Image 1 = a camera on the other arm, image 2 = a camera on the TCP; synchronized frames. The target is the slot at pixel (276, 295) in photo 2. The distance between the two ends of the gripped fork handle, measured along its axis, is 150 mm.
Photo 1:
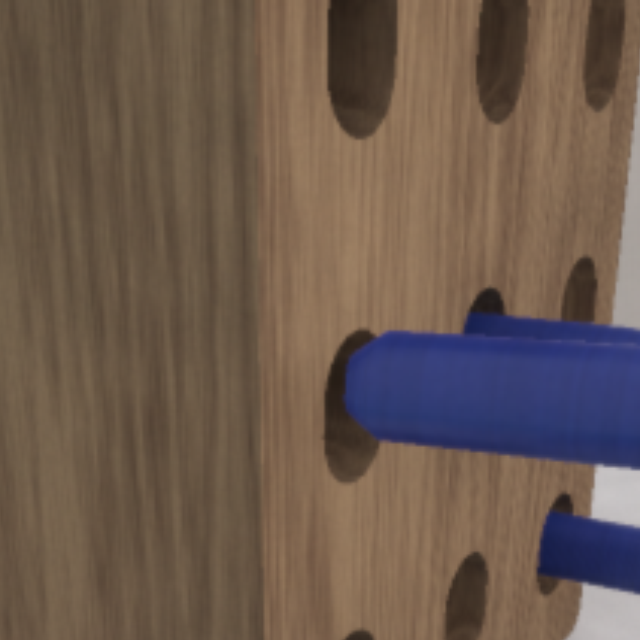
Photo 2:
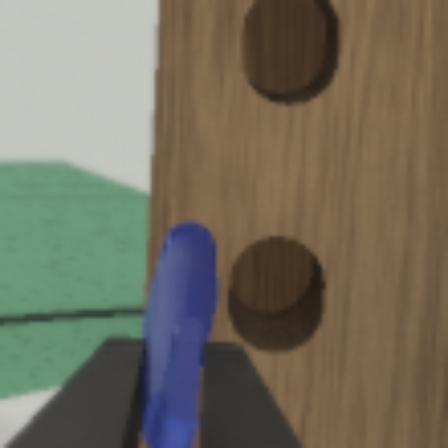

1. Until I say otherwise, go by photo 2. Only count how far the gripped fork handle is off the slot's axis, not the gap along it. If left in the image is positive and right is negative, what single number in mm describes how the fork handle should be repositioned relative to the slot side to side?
-14.7 mm
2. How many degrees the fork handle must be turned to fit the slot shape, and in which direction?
10° counterclockwise
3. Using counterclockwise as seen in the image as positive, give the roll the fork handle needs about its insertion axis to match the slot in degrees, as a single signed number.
10
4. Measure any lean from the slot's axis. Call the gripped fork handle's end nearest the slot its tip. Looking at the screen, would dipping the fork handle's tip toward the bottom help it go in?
No
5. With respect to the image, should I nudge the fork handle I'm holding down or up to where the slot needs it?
down
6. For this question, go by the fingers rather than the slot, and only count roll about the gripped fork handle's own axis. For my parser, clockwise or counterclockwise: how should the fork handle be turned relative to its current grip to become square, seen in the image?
counterclockwise
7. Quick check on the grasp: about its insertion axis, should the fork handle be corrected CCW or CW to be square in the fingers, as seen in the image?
CCW
